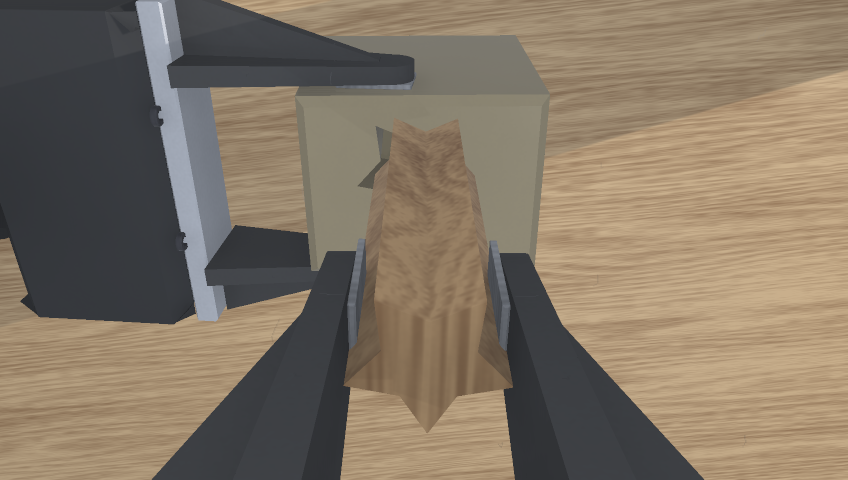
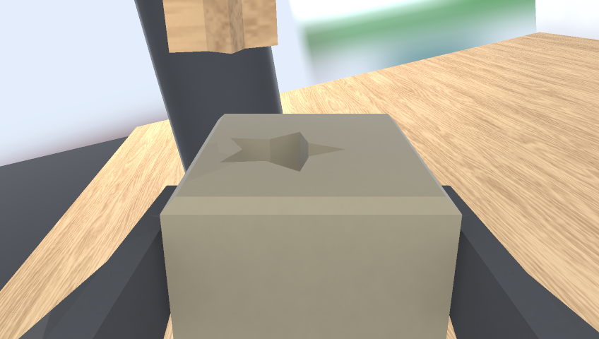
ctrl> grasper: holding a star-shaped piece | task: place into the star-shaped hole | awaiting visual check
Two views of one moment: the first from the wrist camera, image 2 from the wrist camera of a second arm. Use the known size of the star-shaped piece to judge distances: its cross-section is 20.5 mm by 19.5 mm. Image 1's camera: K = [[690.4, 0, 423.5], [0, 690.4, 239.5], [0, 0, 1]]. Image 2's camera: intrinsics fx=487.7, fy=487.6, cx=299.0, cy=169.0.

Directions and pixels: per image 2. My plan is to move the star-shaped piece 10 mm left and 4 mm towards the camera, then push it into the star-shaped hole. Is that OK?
Not yet. That move goes the wrong way. Shift the star-shaped piece 10 mm right and 4 mm towards the camera. Then guide it straight in.
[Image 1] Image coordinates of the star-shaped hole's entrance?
[410, 169]
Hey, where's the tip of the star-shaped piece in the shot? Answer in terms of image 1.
[425, 159]
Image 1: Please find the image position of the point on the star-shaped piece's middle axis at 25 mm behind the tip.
[426, 211]
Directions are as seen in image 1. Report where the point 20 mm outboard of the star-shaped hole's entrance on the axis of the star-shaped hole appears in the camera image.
[411, 207]
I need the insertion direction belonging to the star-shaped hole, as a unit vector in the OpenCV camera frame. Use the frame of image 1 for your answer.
[-0.02, -0.49, 0.87]
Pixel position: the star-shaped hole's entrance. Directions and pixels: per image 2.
[279, 149]
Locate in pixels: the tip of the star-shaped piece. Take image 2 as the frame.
[222, 46]
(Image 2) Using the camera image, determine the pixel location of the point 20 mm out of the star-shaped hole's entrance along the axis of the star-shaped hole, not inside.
[277, 48]
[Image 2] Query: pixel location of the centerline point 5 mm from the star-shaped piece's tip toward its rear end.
[220, 20]
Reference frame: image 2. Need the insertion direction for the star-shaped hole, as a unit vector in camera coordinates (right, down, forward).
[0.00, 0.94, 0.35]
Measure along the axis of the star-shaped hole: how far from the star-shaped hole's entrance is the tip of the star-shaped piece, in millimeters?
20 mm
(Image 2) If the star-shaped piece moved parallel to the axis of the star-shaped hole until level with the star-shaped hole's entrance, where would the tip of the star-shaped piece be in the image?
[227, 144]
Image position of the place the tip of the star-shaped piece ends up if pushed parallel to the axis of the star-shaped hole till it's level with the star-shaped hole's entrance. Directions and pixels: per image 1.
[423, 125]
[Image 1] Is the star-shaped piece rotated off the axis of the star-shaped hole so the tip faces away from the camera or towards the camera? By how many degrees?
2° away
